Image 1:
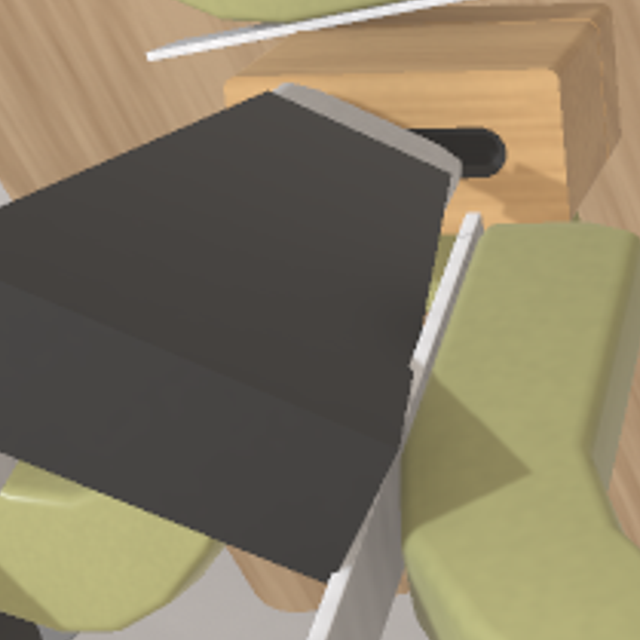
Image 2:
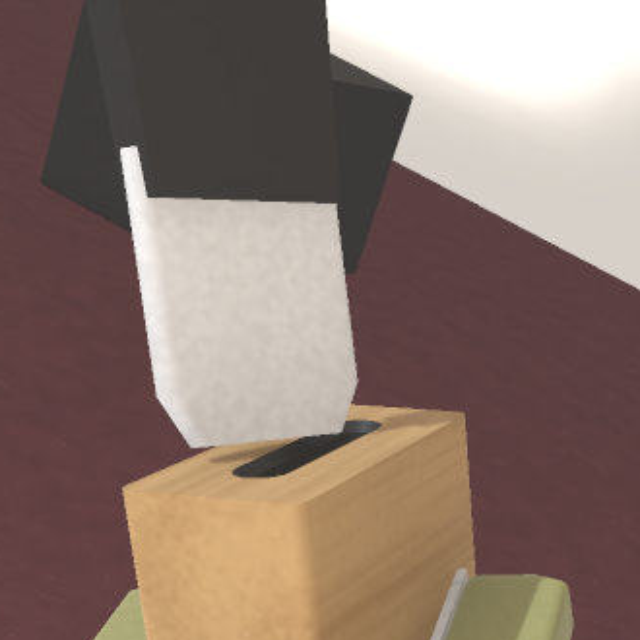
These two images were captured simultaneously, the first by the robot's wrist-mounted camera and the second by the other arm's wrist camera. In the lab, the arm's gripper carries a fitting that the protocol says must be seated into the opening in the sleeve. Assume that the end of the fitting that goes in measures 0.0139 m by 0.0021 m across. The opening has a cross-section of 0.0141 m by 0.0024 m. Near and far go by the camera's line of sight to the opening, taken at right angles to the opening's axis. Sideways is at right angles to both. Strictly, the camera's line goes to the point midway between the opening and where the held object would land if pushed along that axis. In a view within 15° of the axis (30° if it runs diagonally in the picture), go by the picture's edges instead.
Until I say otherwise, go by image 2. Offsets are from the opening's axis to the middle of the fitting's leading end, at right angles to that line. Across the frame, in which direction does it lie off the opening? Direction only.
left
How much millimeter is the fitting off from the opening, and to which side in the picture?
2.6 mm to the left
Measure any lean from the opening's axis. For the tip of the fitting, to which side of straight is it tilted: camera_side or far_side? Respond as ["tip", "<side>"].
["tip", "camera_side"]
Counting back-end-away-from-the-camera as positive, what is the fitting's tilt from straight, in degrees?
11 degrees
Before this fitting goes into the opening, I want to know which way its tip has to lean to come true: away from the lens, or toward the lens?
Away from the lens
